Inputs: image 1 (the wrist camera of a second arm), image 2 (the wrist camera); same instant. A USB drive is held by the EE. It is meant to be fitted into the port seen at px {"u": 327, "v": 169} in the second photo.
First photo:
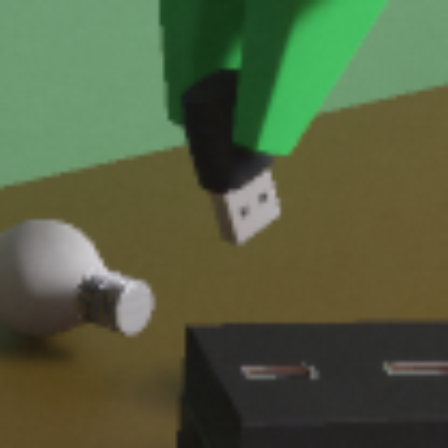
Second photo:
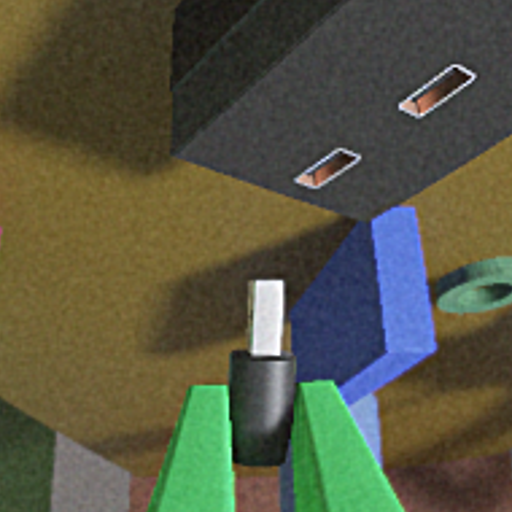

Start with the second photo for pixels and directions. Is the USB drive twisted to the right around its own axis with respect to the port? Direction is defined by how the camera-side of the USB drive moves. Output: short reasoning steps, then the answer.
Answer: Across its tip, its midline runs from [251, 280] to [278, 281]
Matched to the port, that would run from [254, 280] to [276, 281]
So it's rolled about 32° to the left
=> no
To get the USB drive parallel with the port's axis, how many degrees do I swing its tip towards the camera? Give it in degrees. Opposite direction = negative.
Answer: -21
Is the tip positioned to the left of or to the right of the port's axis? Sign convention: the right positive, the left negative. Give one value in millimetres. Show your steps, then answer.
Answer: Tip at [265, 281], port at [327, 169]
Gap along the axis ≈ 24.3 mm
Pushed straight in, it lands at [260, 158]
Its miss has a component of 65.8 px to the left
Scale that way ≈ 5.36 px/mm
Offset = 65.8 / 5.36 = 12.3 mm
=> -12.3
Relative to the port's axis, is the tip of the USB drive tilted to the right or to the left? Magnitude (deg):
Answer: right, 5°
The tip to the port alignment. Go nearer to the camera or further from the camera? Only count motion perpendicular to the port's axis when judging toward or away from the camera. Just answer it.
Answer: further
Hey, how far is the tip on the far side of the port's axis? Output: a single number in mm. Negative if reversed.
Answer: -5.8
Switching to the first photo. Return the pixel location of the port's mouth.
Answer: [279, 371]
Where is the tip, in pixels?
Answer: [251, 228]
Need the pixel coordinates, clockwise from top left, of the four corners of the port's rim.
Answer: [244, 367], [307, 366], [314, 376], [250, 377]
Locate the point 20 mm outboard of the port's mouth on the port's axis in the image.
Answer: [286, 271]
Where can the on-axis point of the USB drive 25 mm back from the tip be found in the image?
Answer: [220, 110]
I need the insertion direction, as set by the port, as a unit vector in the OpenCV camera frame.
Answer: [-0.09, 0.91, 0.39]
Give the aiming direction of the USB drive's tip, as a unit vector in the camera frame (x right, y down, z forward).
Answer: [0.18, 0.77, 0.61]
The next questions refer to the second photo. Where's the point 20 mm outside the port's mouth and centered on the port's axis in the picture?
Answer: [337, 265]
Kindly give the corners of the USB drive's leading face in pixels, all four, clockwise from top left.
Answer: [249, 281], [254, 279], [283, 280], [275, 282]
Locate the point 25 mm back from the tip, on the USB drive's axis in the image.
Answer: [258, 429]
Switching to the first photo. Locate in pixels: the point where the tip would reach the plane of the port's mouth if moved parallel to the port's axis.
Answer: [244, 347]
